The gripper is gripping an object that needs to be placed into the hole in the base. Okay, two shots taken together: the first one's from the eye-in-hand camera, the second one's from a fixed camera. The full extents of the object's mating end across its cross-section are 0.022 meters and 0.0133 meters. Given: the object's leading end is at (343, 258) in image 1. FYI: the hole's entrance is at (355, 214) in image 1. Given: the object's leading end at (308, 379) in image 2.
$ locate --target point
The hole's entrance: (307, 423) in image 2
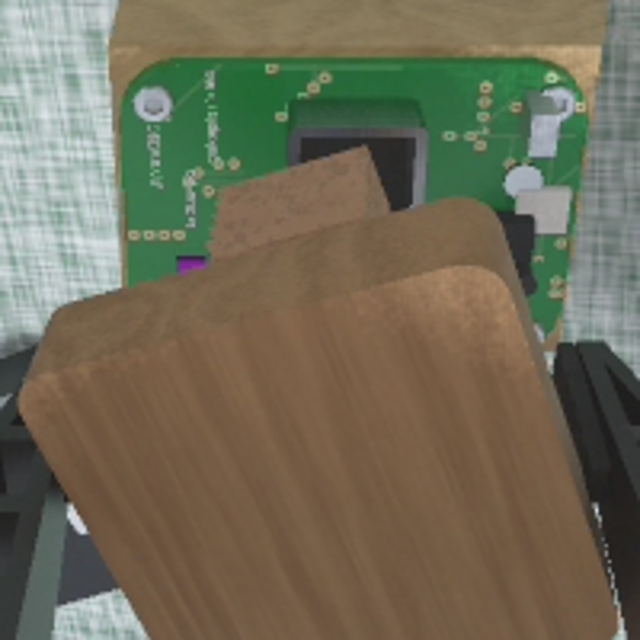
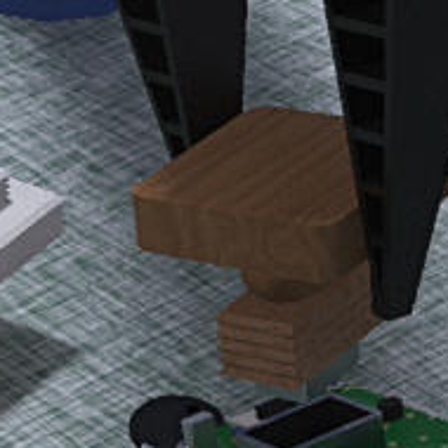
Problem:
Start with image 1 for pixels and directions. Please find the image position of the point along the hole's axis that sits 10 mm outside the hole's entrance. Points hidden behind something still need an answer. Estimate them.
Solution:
(359, 250)
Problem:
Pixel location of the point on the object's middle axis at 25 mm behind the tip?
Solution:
(336, 366)
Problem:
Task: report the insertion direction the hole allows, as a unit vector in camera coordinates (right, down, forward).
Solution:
[0.00, -0.51, 0.86]
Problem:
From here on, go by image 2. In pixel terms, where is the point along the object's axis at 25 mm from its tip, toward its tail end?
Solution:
(300, 276)
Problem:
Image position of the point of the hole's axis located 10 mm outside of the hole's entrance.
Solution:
(302, 382)
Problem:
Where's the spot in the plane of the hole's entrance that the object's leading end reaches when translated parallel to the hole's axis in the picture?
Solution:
(315, 425)
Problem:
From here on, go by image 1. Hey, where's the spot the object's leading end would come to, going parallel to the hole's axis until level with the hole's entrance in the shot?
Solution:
(339, 216)
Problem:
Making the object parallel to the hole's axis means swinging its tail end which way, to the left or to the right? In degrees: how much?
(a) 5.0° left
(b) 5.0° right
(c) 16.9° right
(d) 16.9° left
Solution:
b
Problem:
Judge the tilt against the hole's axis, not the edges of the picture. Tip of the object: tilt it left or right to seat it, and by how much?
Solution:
Left by 5.0°
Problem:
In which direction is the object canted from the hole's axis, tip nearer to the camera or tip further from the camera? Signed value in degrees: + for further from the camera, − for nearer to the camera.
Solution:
0.8
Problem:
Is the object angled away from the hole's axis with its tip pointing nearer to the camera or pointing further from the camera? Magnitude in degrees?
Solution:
further, 0.8°
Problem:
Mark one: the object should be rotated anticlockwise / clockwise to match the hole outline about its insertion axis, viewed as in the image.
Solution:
clockwise
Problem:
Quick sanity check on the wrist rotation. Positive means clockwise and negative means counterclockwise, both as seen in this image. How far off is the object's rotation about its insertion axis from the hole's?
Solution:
-20.8°
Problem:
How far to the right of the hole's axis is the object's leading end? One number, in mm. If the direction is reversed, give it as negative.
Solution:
-2.3
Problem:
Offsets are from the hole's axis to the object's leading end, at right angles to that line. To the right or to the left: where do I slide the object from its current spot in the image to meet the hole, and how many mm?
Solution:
To the right, 2.3 mm
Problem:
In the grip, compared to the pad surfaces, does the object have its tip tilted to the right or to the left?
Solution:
right
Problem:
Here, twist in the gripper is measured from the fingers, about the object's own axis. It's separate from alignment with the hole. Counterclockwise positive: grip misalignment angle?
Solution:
+20.8°
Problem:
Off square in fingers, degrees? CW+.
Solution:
-20.8°
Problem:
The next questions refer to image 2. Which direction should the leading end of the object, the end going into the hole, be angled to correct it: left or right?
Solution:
right
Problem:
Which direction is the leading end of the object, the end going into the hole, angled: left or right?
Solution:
left
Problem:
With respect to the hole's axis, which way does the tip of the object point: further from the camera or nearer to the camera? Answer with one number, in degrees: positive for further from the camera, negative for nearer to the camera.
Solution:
4.3
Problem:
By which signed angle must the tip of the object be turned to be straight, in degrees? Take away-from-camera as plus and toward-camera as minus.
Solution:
-4.3°
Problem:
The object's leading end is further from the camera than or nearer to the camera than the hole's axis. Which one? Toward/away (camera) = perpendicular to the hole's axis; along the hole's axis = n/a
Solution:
nearer
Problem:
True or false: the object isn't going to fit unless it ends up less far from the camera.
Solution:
False
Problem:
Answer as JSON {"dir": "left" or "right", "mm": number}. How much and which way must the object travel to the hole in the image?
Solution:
{"dir": "left", "mm": 1.6}
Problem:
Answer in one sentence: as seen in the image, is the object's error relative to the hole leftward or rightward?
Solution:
Its error is rightward.
